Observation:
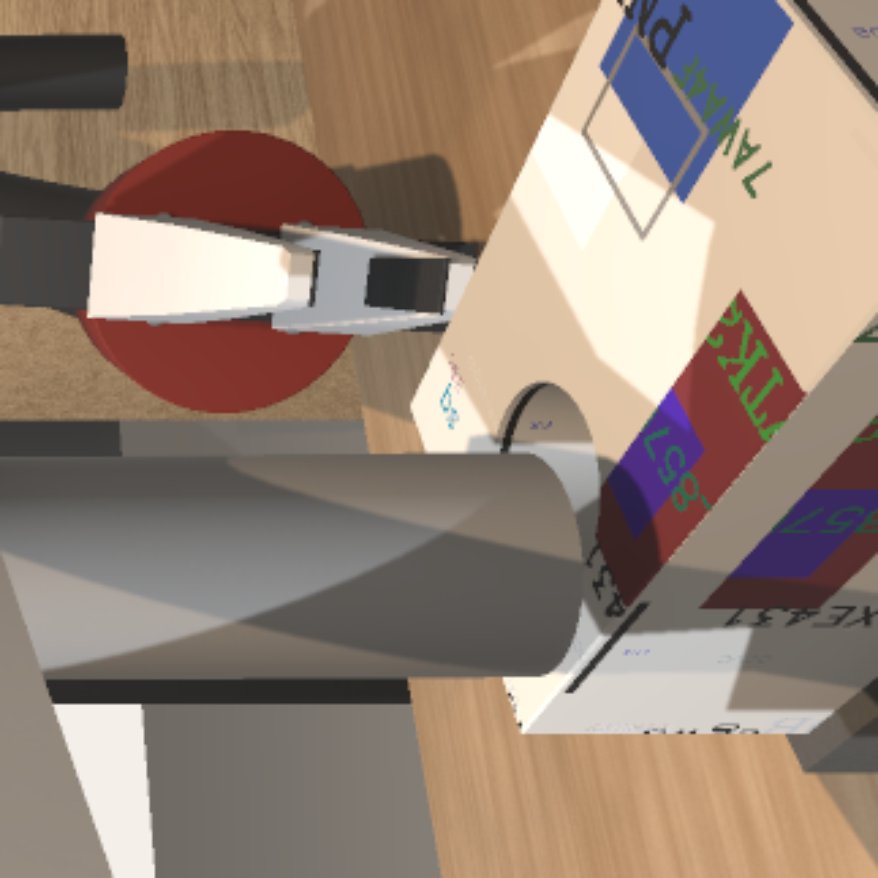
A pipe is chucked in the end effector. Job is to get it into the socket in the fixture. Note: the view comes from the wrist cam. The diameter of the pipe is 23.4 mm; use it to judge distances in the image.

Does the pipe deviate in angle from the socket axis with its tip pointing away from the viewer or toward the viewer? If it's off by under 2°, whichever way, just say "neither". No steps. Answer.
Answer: neither
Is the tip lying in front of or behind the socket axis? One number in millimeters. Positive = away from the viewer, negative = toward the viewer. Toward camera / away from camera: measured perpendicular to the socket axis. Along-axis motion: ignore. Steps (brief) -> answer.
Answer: Tip at x=525, y=563, socket at x=539, y=489
Gap along the axis ≈ 9.8 mm
Pushed straight in, it lands at x=618, y=563
Its miss has a component of 76.0 px toward the viewer
Scale that way ≈ 4.81 px/mm
Offset = 76.0 / 4.81 = 15.8 mm
=> -15.8
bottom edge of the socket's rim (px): x=543, y=598
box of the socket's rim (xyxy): [489, 382, 599, 597]
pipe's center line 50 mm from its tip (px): x=47, y=567
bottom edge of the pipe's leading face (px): x=529, y=676
